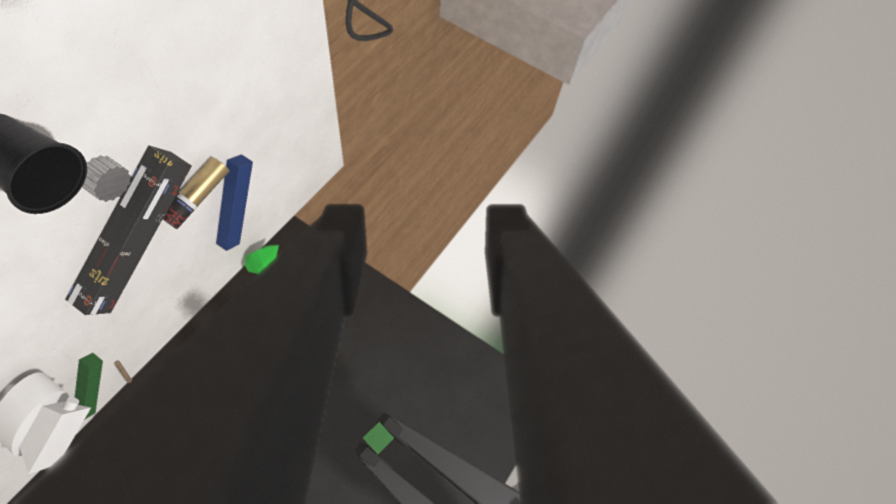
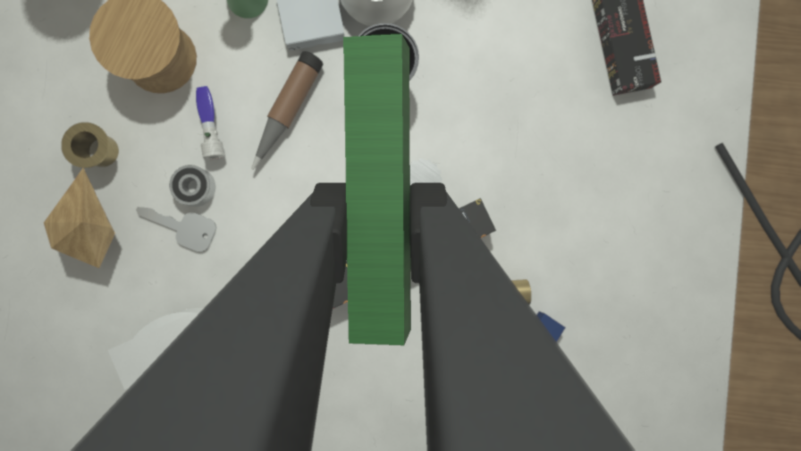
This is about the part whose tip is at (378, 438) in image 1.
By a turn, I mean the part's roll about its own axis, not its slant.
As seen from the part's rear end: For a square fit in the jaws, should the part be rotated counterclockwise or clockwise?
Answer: Clockwise
